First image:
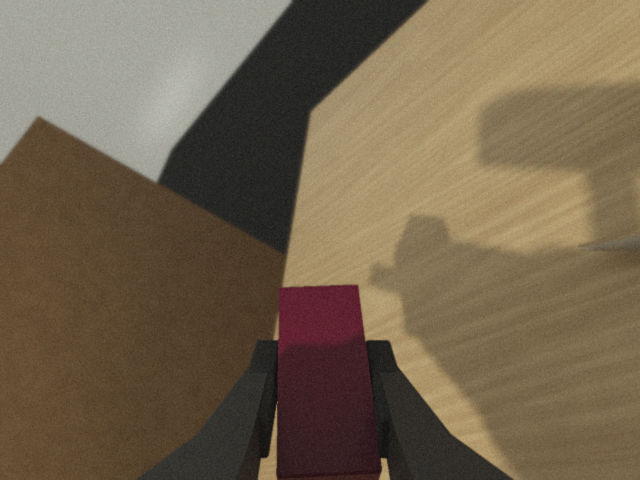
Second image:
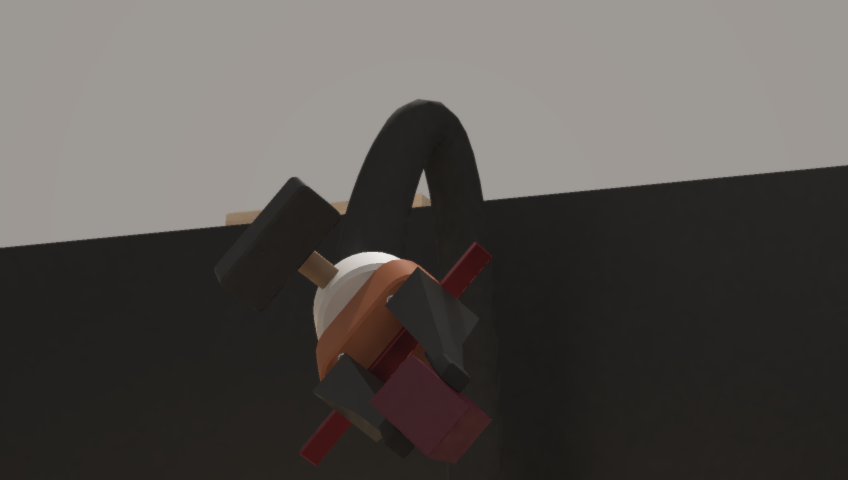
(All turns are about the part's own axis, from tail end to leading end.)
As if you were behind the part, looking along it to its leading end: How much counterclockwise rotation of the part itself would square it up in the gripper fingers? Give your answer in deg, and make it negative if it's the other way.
0
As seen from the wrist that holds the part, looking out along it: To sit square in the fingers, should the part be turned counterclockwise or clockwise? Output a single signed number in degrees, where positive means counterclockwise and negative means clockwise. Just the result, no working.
0
